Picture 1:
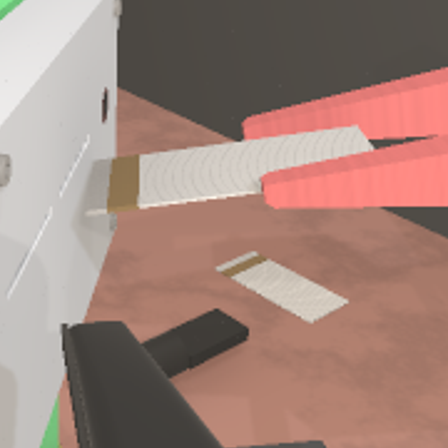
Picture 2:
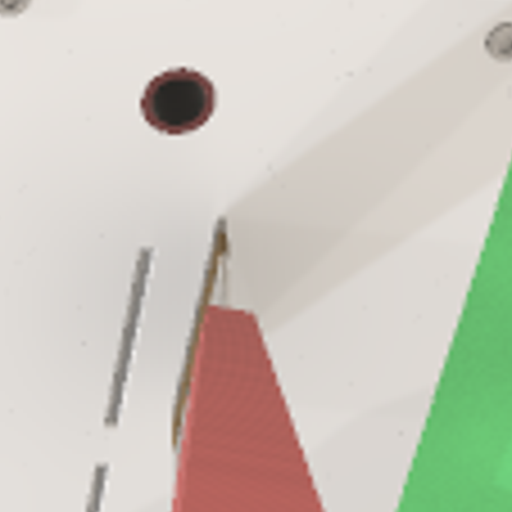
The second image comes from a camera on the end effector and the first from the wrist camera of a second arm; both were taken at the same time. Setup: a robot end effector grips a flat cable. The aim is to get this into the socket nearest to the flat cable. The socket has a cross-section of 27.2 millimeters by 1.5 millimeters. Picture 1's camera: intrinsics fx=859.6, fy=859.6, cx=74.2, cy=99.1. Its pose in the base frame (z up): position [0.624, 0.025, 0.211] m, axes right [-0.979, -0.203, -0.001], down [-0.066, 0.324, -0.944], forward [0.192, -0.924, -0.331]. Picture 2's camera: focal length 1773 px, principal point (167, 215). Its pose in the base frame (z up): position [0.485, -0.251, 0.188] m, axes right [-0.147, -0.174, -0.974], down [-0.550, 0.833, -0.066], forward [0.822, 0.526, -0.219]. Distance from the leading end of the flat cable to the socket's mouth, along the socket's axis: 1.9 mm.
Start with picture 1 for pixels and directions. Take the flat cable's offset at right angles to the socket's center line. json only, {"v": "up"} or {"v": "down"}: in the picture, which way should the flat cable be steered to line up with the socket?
{"v": "up"}

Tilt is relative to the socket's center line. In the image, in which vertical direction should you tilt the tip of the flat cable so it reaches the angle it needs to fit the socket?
Up

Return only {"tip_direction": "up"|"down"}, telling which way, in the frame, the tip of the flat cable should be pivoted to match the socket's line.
{"tip_direction": "up"}

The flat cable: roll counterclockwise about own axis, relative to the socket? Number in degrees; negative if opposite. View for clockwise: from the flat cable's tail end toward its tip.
-2

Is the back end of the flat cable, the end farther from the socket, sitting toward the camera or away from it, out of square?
Away from it

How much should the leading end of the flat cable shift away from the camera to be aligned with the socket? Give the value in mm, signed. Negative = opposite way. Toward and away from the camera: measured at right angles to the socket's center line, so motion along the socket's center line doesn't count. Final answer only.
-8

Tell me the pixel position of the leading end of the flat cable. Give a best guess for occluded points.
(90, 186)

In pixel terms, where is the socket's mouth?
(75, 163)

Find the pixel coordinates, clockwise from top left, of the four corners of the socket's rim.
(88, 134), (88, 141), (59, 197), (59, 189)

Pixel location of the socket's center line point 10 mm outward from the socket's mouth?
(126, 167)

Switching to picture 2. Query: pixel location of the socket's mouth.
(129, 341)

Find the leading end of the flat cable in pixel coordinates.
(198, 315)

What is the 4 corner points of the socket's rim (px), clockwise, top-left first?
(141, 250), (153, 250), (117, 426), (105, 426)

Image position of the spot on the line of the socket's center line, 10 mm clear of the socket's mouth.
(140, 392)

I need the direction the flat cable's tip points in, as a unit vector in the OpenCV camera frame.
[0.00, -0.42, 0.91]

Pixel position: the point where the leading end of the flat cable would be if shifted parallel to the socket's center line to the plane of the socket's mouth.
(195, 306)

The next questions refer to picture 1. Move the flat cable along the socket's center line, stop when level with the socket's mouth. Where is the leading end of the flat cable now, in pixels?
(80, 185)

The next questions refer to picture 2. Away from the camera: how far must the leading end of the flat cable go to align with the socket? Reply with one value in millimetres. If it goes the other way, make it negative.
3

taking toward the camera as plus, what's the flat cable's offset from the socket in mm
+3 mm
